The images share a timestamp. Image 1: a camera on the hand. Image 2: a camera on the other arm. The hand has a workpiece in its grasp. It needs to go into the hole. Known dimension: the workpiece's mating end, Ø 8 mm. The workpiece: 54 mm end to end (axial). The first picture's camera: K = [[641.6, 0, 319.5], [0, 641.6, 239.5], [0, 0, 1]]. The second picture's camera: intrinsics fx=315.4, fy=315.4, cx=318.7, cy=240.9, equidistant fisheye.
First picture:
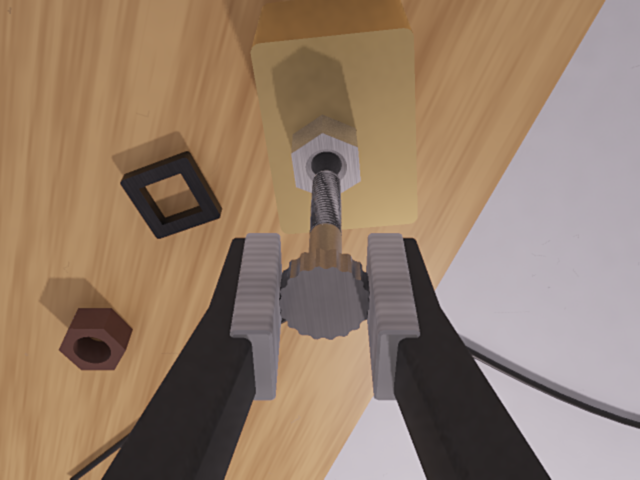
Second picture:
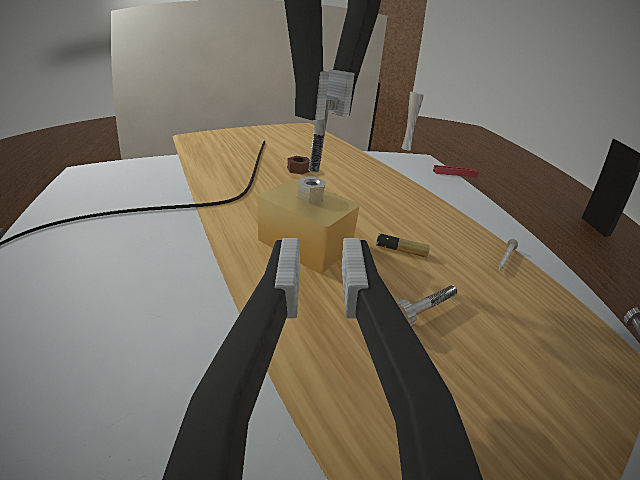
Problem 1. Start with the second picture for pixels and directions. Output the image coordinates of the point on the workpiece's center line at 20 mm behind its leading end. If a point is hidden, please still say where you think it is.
[317, 144]
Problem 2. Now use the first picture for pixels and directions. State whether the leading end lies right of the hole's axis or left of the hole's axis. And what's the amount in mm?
0.1 mm left
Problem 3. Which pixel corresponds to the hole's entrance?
[326, 167]
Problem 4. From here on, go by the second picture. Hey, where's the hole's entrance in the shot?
[312, 182]
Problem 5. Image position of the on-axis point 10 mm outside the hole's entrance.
[313, 169]
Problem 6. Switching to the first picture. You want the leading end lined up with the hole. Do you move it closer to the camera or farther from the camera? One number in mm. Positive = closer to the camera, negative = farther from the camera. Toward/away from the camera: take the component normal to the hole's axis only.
-0.5
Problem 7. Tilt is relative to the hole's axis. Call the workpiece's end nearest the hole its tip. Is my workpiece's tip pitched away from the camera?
Yes.
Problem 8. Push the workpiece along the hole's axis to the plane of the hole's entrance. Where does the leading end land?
[326, 166]
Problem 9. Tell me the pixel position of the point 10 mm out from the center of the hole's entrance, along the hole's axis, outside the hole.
[326, 185]
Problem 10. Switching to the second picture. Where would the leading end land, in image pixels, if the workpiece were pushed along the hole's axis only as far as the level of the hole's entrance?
[312, 182]
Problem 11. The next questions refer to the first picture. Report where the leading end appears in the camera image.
[326, 182]
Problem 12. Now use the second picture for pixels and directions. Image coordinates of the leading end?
[313, 170]
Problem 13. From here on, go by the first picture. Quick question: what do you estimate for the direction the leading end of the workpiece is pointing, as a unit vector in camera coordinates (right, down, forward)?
[0.02, -0.54, 0.84]
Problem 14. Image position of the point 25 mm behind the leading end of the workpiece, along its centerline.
[325, 230]
